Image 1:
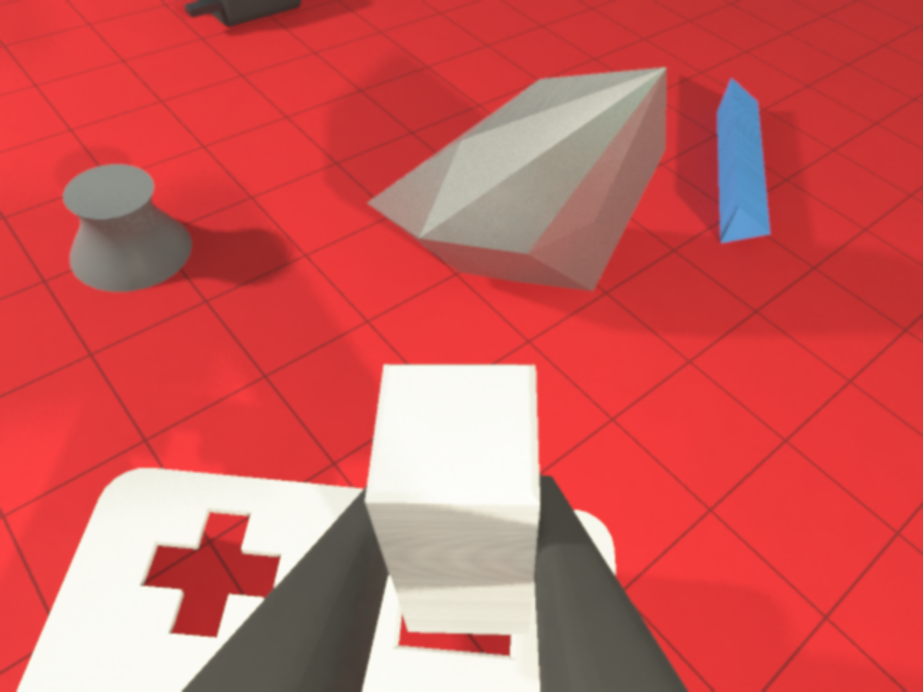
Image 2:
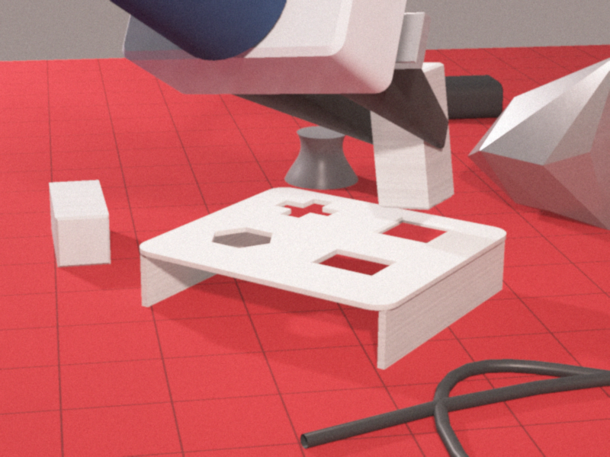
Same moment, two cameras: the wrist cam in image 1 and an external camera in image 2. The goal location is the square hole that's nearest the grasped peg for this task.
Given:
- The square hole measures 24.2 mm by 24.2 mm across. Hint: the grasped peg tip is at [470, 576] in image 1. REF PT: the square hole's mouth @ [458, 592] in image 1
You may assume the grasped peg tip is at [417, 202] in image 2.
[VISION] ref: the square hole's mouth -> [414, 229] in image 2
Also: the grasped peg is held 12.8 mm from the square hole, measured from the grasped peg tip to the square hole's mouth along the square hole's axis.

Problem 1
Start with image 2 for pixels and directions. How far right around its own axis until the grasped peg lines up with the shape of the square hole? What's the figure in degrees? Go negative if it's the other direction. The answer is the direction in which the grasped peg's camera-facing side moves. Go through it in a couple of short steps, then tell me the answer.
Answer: Across its tip, its midline runs from [394, 201] to [439, 203]
Matched to the square hole, that would run from [395, 201] to [439, 203]
So it's rolled about 1° right
Answer: -1
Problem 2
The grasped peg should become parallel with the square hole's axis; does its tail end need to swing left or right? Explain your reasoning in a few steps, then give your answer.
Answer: Tip at [417, 202]
20 mm back along its center line: [413, 156]
If it were straight, that would be at [418, 156]
The difference has a component of 5.5 px left
At about 2.39 px/mm, that's 5.5 / 2.39 = 2.3 mm
Its tail end leans asin(2.3 / 20) = 7° that way, so its tip points right
Answer: Right
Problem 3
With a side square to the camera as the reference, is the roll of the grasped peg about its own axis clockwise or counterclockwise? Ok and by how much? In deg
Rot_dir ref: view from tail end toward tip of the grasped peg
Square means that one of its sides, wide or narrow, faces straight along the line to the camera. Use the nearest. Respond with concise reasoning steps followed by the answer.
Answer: Across its tip, its midline runs from [394, 201] to [439, 203]
Square to the camera, that would run from [391, 204] to [442, 200]
So it's rolled about 28° clockwise
Answer: Clockwise, 28°
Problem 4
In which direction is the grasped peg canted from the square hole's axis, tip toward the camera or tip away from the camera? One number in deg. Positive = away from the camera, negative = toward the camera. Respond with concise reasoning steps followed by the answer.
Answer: Tip at [417, 202]
20 mm back along its center line: [413, 156]
If it were straight, that would be at [418, 156]
The difference has a component of 0.7 px away from the camera
At about 0.62 px/mm, that's 0.7 / 0.62 = 1.1 mm
Its tail end leans asin(1.1 / 20) = 3° that way, so its tip points toward the camera
Answer: -3
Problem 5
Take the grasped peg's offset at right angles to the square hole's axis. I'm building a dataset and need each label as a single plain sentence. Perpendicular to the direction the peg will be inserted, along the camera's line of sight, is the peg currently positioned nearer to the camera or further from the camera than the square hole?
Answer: It is positioned nearer to the camera.
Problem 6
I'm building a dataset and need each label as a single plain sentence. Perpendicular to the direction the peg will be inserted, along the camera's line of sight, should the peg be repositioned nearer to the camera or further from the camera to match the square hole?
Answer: It should be repositioned further from the camera.
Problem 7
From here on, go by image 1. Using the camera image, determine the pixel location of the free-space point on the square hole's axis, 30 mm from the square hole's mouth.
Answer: [471, 536]
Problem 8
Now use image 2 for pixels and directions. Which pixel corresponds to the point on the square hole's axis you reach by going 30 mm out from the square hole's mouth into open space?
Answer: [416, 162]
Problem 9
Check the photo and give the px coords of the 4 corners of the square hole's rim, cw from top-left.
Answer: [375, 232], [403, 217], [452, 227], [425, 242]
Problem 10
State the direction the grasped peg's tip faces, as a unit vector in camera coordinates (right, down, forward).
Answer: [0.10, 0.96, 0.24]
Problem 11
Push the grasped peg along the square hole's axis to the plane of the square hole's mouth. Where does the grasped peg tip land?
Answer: [416, 230]
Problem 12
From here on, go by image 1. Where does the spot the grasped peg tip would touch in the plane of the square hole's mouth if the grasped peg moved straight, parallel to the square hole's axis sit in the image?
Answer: [465, 597]
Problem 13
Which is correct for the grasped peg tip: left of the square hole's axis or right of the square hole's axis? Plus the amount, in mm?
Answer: Right, 1.6 mm
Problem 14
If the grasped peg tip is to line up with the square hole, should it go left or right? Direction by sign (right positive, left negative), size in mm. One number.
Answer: -1.6
